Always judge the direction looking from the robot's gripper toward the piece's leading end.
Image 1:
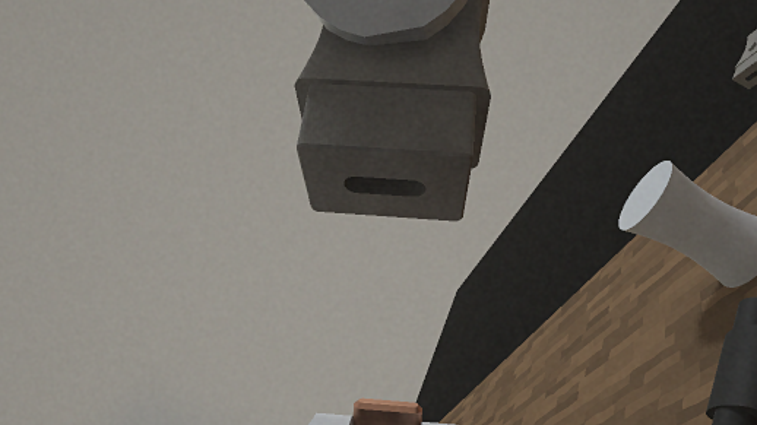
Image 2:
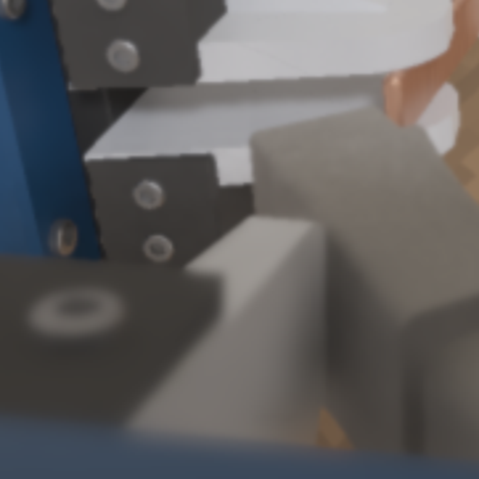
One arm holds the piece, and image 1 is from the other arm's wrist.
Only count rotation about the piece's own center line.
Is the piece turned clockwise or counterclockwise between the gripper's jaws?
Counterclockwise
